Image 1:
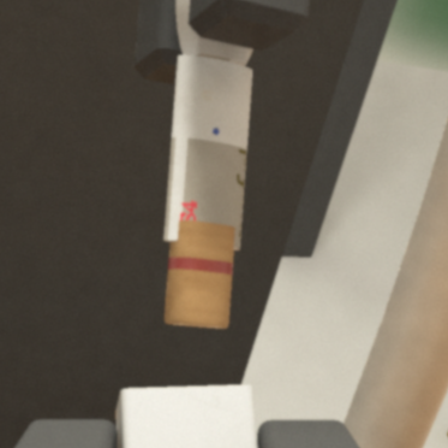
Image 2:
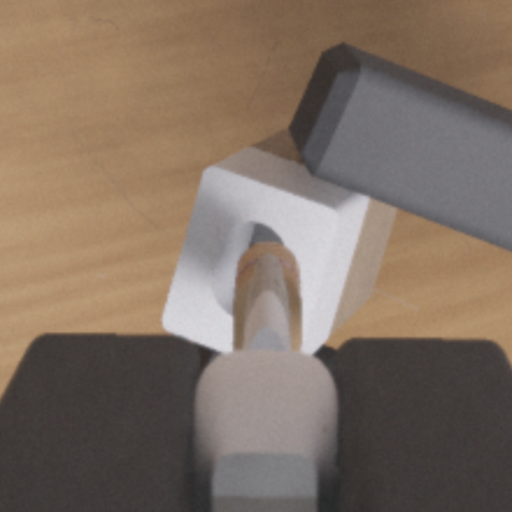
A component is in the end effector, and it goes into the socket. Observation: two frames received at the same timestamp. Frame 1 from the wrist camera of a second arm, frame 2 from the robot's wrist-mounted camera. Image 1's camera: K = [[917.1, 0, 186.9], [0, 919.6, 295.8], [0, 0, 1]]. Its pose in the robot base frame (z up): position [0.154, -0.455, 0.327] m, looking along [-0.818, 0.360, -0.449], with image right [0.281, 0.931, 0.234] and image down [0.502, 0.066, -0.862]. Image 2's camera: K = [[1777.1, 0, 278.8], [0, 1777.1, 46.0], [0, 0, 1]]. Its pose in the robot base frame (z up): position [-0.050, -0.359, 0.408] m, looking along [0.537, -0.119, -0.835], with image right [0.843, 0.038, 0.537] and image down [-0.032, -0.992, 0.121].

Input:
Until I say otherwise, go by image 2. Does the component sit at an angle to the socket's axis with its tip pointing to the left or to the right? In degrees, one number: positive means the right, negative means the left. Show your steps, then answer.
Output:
Tip at (267, 289)
50 mm back along its center line: (265, 444)
If it were straight, that would be at (66, 446)
The difference has a component of 189.8 px to the right
At about 12.92 px/mm, that's 189.8 / 12.92 = 14.7 mm
Its tail end leans asin(14.7 / 50) = 17° that way, so its tip points to the left
Final answer: -17
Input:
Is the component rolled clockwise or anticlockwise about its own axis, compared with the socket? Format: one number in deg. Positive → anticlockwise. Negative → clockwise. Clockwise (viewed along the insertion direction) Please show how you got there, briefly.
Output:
Across its tip, its midline runs from (237, 288) to (298, 289)
Matched to the socket, that would run from (238, 280) to (297, 297)
So it's rolled about 16° anticlockwise
Final answer: 16
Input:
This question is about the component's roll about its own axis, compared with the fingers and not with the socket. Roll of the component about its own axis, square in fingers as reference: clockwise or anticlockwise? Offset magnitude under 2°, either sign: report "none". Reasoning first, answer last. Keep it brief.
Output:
Across its tip, its midline runs from (237, 288) to (298, 289)
Square in the fingers, that would run from (237, 288) to (298, 289)
So it's rolled about 0°
Final answer: none
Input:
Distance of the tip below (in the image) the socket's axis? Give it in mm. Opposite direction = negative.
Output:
-0.8
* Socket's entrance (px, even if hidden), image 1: (181, 399)
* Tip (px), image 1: (196, 325)
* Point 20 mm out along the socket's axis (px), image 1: (174, 275)
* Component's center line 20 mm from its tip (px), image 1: (206, 193)
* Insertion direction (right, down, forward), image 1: [0.06, 0.94, -0.33]
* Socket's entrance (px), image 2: (249, 271)
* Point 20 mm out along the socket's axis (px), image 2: (185, 317)
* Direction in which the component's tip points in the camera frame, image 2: [0.00, -0.09, 1.00]
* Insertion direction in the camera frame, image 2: [0.29, -0.10, 0.95]
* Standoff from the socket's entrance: 10.1 mm
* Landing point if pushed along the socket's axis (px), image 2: (296, 266)
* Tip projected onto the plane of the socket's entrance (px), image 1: (200, 391)
